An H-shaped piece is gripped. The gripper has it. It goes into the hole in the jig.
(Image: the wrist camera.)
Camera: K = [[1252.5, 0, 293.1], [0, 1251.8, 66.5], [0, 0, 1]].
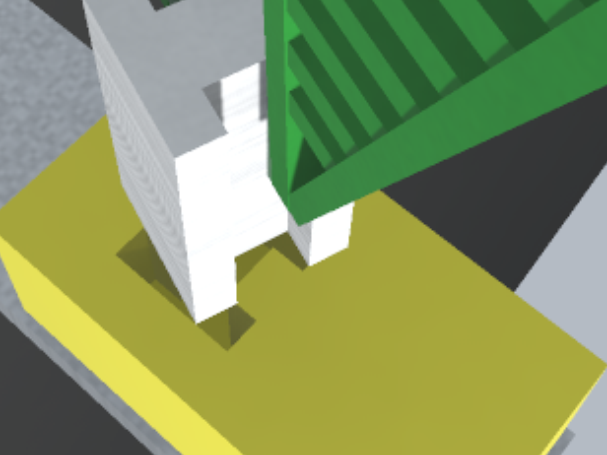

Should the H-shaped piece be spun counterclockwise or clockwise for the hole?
Counterclockwise
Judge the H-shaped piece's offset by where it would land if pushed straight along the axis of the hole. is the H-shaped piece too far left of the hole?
no
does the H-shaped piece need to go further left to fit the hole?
yes
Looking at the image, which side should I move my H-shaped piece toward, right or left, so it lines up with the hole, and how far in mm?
Left, 1.2 mm
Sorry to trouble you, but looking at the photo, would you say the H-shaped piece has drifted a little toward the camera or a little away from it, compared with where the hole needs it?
toward
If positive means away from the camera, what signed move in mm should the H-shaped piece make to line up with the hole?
+3.2 mm
